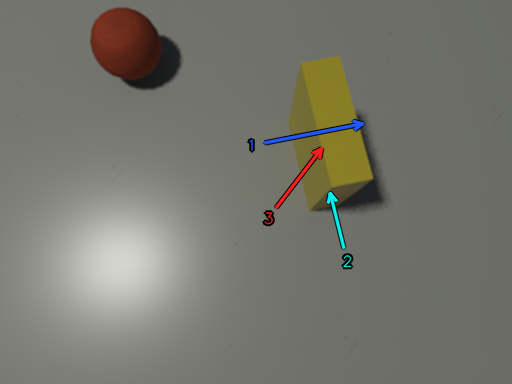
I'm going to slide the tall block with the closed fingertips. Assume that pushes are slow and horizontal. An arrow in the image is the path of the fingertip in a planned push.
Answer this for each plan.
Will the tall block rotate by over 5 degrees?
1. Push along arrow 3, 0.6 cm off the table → Yes.
